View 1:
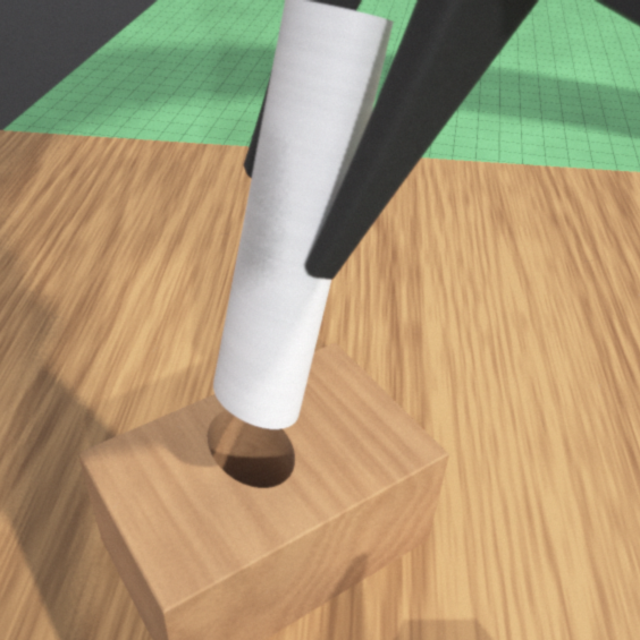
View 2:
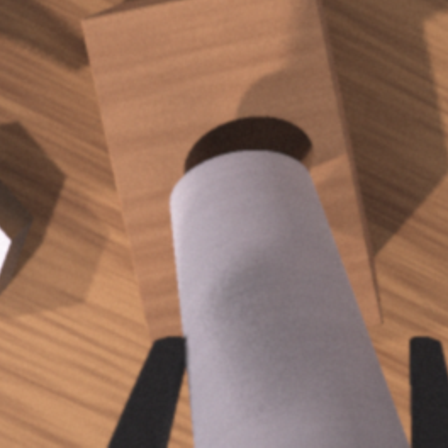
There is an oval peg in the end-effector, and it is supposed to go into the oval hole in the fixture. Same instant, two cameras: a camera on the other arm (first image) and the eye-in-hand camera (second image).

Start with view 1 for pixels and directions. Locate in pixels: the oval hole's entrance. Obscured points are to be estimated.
[250, 446]

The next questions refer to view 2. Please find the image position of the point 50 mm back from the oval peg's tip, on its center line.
[288, 391]

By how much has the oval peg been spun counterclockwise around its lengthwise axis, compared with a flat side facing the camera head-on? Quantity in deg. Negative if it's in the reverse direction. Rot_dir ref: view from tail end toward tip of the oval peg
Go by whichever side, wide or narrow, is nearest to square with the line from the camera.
-11

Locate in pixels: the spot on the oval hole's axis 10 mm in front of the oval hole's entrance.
[245, 175]

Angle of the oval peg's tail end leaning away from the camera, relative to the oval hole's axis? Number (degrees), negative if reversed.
13

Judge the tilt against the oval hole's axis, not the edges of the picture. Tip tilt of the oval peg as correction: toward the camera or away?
As correction, the tip should be tilted 13° away from the camera.

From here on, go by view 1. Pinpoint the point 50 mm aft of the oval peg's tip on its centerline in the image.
[299, 193]

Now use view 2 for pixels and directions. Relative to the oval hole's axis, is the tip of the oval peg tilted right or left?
left

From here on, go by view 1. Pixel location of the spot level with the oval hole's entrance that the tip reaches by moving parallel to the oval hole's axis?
[256, 443]

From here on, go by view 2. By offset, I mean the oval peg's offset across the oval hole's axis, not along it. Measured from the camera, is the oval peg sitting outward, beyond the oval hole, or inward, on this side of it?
Outward

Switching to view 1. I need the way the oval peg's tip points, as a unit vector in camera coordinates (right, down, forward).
[-0.21, 0.90, 0.37]

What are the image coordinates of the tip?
[255, 397]

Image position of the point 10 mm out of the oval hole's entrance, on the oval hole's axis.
[249, 419]

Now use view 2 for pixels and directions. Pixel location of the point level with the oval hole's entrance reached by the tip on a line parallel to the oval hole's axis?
[250, 170]

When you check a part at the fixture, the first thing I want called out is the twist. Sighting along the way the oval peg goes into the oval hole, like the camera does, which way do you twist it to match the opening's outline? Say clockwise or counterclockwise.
counterclockwise

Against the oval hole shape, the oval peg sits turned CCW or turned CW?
CW

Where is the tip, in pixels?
[243, 194]

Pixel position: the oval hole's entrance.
[249, 162]

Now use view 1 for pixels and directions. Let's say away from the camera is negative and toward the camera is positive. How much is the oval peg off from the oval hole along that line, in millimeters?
-0.7 mm
